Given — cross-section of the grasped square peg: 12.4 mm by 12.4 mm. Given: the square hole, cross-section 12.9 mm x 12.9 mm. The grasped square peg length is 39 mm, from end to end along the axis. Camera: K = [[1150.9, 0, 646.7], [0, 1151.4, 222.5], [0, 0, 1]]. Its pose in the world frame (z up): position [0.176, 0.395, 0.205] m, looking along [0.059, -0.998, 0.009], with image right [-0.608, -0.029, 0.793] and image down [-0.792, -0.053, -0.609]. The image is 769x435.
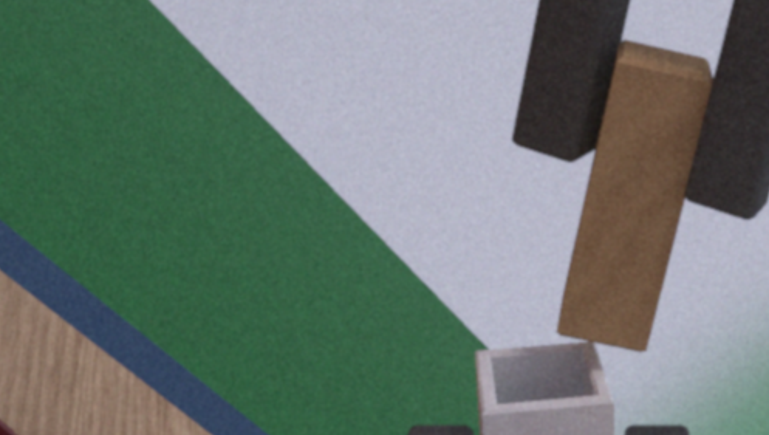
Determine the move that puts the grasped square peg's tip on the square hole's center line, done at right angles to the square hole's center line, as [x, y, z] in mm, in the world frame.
[2.5, 6.4, -7.9]
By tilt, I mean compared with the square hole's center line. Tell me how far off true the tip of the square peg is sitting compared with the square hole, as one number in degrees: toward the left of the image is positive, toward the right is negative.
12.6°
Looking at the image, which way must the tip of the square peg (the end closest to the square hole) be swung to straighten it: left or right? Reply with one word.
right
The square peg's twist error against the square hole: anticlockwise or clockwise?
The twist error is clockwise.
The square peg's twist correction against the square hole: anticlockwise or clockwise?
The twist correction is anticlockwise.
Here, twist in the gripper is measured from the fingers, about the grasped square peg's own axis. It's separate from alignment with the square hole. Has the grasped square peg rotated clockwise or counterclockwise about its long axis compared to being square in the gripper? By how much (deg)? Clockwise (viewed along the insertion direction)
counterclockwise, 18.4°
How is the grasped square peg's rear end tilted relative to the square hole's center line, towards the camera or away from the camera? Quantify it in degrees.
away, 1.3°
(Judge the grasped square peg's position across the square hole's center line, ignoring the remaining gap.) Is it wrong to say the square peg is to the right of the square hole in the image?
No
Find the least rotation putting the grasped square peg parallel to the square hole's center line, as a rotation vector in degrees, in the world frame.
[-6, 11, -1]
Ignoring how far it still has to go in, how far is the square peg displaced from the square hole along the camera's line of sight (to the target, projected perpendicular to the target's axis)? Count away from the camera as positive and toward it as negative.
+6.3 mm
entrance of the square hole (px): (541, 373)
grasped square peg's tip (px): (602, 326)
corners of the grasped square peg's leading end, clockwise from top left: (566, 302), (640, 318), (640, 352), (560, 335)
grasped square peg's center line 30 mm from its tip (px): (650, 123)
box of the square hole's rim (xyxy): [490, 347, 596, 402]
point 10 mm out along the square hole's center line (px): (539, 307)
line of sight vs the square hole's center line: 60.6°
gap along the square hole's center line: 3.7 mm
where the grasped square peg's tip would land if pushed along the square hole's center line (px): (602, 350)
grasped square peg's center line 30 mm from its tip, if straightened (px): (600, 120)
